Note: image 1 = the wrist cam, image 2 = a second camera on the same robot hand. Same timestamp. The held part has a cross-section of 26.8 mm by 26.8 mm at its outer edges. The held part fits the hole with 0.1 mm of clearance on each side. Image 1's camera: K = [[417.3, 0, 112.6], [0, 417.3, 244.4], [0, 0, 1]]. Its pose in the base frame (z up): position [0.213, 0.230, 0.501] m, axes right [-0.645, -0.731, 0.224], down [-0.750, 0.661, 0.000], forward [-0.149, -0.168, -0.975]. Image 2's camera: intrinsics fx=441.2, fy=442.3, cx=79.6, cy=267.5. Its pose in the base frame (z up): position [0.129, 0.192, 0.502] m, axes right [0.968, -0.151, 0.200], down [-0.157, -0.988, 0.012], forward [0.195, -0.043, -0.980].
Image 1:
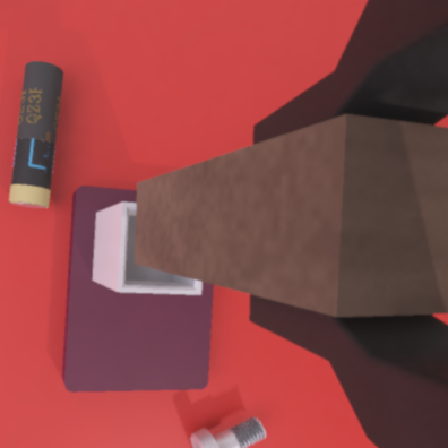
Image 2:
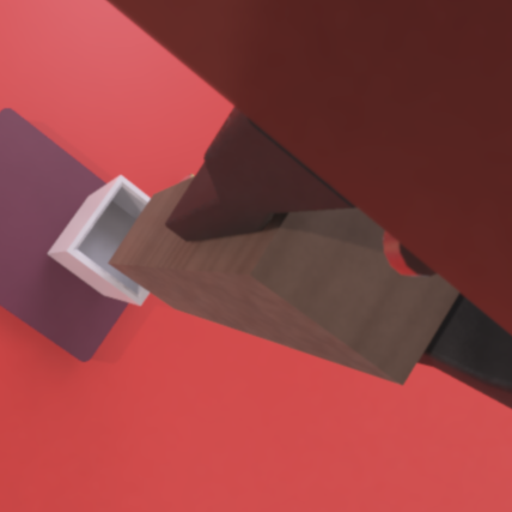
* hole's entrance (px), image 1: (162, 249)
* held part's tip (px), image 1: (173, 224)
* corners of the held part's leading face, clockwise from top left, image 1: (137, 182), (210, 187), (207, 264), (134, 263)
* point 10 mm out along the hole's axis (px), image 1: (172, 249)
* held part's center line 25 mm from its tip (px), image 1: (209, 224)
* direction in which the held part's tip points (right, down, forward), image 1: [-0.26, -0.04, 0.96]
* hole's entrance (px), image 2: (130, 240)
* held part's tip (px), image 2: (163, 252)
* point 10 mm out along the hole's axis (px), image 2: (140, 239)
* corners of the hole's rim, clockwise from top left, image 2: (122, 185), (181, 232), (139, 295), (77, 249)
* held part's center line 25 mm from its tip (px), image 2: (194, 251)
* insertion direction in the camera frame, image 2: [-0.20, -0.01, 0.98]
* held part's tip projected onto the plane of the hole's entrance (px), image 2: (151, 252)
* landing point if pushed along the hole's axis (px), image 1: (161, 226)
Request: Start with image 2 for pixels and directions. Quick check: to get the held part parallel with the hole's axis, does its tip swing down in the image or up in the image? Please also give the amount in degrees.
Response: 0.5° down
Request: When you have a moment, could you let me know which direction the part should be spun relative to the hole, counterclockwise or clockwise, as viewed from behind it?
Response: Clockwise
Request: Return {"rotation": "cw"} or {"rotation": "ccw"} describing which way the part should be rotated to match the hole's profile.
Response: {"rotation": "cw"}
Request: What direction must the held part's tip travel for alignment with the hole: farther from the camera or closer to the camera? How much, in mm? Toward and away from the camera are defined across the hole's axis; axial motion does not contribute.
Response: 6.9 mm closer
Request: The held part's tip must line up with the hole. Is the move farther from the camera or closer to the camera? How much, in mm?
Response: 6.9 mm closer
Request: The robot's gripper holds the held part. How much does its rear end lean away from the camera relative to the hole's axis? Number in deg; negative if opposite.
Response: -3.2
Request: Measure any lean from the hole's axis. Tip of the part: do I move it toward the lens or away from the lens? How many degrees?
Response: Toward the lens, 3.2°
